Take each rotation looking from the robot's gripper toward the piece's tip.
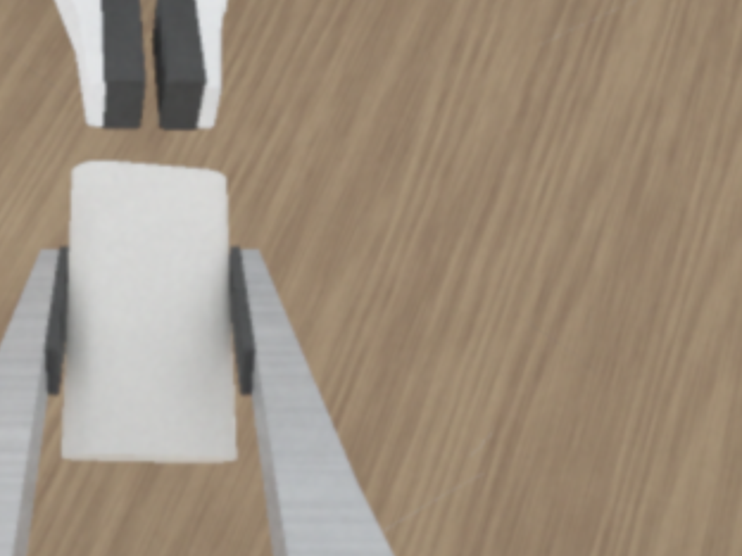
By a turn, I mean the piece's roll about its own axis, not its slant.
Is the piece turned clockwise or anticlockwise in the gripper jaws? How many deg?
clockwise, 13°
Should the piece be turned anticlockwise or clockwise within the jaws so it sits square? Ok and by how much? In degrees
anticlockwise, 13°
